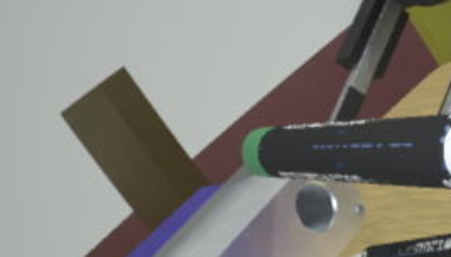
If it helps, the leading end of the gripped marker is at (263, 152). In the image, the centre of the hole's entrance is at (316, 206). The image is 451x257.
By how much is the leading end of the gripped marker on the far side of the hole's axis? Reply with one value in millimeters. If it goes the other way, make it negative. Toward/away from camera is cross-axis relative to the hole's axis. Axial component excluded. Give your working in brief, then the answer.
Leading end at (263, 152), hole at (316, 206)
Gap along the axis ≈ 3.1 mm
Pushed straight in, it lands at (258, 154)
Its miss has a component of 41.3 px nearer to the camera
Scale that way ≈ 2.19 px/mm
Offset = 41.3 / 2.19 = 18.9 mm
=> -18.9
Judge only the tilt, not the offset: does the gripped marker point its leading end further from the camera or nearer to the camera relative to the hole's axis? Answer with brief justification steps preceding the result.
Leading end at (263, 152)
50 mm back along its center line: (330, 152)
If it were straight, that would be at (355, 120)
The difference has a component of 28.5 px nearer to the camera
At about 2.5 px/mm, that's 28.5 / 2.5 = 11.4 mm
Its tail end leans asin(11.4 / 50) = 13° that way, so its leading end points further from the camera
=> further
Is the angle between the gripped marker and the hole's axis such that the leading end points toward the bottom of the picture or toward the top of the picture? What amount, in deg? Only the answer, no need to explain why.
up, 8°
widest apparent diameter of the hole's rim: 48 px
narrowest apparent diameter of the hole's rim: 37 px
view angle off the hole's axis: 39°
